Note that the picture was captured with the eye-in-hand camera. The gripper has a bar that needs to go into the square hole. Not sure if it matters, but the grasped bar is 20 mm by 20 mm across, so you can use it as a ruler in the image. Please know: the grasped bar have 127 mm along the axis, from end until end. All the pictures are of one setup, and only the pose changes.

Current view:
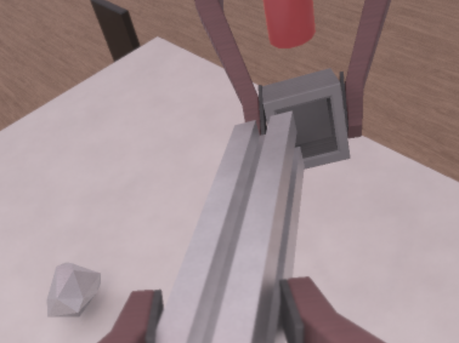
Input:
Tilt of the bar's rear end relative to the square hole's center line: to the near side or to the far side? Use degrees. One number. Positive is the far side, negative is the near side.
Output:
4
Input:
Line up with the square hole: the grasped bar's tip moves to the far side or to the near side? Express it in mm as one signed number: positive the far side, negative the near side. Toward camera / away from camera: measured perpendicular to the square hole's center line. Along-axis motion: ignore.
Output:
5.6
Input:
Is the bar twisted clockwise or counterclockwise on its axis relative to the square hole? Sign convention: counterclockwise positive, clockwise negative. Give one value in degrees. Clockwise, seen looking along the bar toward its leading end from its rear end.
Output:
2
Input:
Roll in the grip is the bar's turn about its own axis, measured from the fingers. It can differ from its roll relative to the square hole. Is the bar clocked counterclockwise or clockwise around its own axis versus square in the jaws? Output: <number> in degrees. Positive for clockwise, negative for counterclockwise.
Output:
-13
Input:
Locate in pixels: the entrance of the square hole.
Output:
(307, 131)
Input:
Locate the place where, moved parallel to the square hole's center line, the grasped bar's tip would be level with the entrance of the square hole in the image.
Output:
(268, 127)

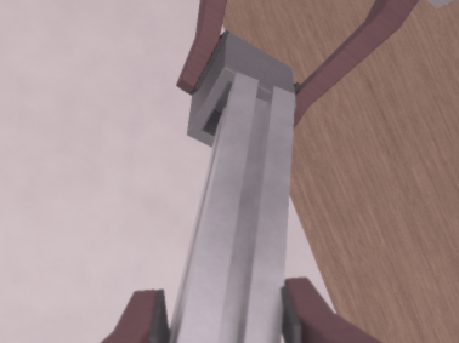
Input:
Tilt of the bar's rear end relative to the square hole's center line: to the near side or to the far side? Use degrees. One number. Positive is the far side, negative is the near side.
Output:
-1
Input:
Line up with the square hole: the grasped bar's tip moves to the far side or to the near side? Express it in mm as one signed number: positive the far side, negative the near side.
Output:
9.7
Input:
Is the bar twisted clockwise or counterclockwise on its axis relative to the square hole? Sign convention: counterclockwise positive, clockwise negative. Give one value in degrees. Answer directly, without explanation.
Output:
10
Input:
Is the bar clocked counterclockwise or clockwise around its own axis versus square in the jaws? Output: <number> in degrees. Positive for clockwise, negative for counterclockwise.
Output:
22
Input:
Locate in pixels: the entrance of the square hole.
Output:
(240, 121)
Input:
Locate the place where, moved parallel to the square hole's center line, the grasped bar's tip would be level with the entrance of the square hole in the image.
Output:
(254, 95)

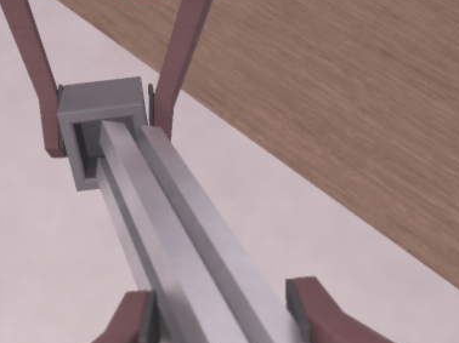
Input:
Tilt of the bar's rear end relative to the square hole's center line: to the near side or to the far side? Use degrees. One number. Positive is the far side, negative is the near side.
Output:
-2
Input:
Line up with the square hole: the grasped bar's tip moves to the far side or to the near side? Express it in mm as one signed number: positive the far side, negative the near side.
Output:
1.6
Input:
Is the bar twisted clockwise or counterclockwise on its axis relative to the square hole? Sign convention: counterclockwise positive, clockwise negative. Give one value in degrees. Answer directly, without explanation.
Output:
-17
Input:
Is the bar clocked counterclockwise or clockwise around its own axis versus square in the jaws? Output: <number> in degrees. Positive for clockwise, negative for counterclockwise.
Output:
18
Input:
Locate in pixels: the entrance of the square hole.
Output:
(108, 149)
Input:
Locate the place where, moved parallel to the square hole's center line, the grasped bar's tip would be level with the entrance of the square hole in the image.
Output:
(127, 146)

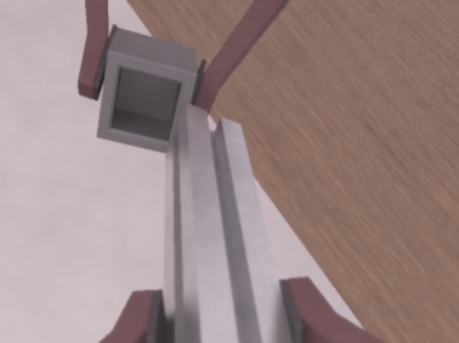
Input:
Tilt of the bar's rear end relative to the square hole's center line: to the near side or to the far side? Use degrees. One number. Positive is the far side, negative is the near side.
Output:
1
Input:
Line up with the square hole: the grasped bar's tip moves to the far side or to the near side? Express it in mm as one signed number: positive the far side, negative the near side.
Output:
-9.9
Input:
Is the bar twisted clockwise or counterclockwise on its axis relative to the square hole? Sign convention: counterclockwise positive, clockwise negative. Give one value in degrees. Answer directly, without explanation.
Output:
-8
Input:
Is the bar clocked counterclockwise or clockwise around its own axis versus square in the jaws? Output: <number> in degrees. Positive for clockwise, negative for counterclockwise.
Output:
28
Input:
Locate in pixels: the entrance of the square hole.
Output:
(145, 107)
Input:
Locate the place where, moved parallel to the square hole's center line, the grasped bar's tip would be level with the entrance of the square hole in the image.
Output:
(202, 139)

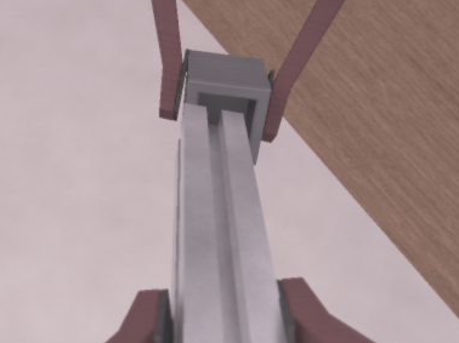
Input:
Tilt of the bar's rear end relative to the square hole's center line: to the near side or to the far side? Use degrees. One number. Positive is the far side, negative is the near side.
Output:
-2
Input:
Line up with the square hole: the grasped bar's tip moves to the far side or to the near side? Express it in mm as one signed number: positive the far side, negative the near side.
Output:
1.5
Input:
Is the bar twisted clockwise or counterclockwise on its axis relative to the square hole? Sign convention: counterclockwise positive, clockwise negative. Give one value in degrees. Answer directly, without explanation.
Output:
-4
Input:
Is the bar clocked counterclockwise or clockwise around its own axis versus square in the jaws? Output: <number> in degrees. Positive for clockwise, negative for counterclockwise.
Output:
16
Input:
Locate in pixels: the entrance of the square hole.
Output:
(224, 125)
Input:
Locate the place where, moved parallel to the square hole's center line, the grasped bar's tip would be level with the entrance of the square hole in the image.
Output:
(207, 123)
